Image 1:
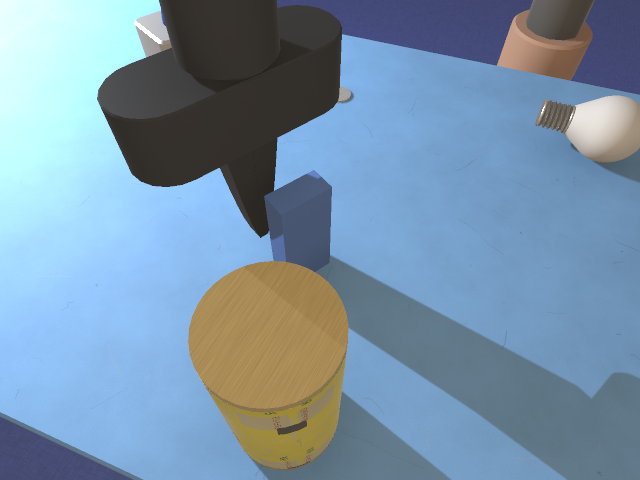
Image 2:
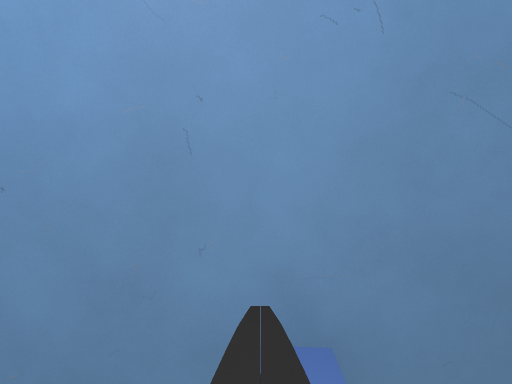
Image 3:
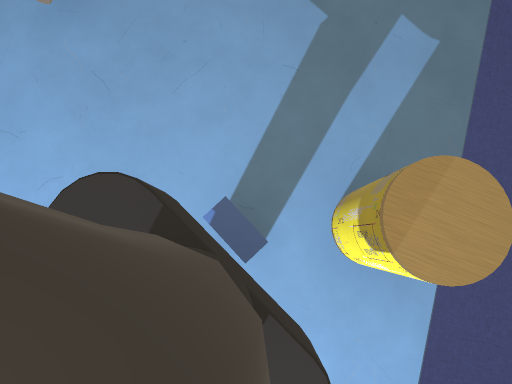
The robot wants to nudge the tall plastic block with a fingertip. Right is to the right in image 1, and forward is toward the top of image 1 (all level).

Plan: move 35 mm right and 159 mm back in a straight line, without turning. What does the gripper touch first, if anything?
The tall plastic block
